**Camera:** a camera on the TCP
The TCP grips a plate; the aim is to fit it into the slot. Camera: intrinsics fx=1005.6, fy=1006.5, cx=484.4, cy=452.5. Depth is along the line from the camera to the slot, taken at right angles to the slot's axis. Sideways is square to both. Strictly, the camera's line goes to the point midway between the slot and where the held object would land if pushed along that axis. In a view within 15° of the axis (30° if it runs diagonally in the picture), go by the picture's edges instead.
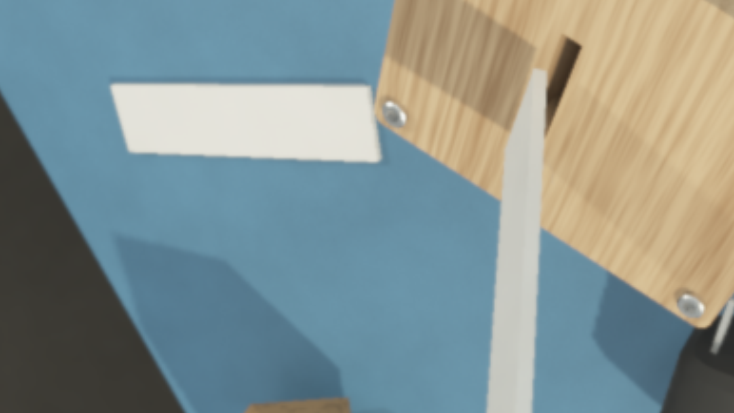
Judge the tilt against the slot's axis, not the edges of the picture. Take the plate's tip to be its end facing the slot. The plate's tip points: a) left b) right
a
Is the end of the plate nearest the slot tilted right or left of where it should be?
left
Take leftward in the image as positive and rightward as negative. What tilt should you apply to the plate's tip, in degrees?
-27°
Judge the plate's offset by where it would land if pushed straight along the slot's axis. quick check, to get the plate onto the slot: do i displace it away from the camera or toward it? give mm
toward the camera, 5 mm
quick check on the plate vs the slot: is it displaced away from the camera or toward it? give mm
away from the camera, 5 mm
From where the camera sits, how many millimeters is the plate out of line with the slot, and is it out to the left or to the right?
1 mm, to the left
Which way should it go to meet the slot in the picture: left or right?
Right
